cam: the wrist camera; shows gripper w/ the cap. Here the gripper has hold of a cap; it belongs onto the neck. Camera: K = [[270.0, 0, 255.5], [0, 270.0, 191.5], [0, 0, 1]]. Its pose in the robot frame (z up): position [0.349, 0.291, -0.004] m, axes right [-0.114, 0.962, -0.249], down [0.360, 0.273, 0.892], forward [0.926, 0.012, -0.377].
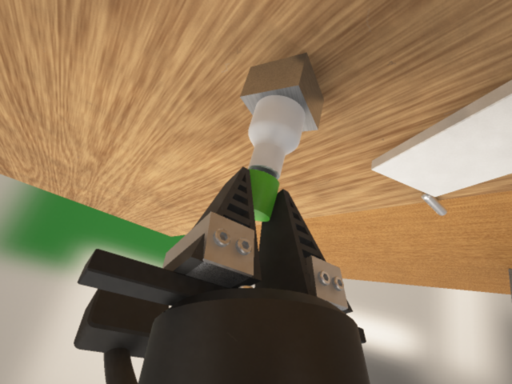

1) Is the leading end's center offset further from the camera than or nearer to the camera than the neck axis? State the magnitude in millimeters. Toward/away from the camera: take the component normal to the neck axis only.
nearer, 2.8 mm
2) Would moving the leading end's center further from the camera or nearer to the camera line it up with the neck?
further
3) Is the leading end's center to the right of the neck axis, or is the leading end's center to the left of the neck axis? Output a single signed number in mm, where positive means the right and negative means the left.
-1.2
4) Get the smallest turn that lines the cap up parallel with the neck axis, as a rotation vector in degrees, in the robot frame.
[-2, -2, 0]
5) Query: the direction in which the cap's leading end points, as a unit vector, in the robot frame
[-0.04, 0.03, -1.00]
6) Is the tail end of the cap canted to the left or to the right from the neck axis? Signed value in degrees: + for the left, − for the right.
2
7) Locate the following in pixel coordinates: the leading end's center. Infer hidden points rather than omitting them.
(259, 179)
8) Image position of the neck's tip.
(263, 173)
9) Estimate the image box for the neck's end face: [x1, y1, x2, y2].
[247, 165, 279, 181]
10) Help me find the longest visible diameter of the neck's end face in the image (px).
33 px
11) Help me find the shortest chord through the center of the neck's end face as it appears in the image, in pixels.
15 px
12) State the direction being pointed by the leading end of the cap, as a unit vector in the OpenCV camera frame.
[0.28, -0.90, 0.34]
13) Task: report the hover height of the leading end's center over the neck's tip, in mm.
4.8 mm
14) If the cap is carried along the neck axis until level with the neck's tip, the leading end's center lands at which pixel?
(262, 170)
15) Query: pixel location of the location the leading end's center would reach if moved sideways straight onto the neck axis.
(261, 181)
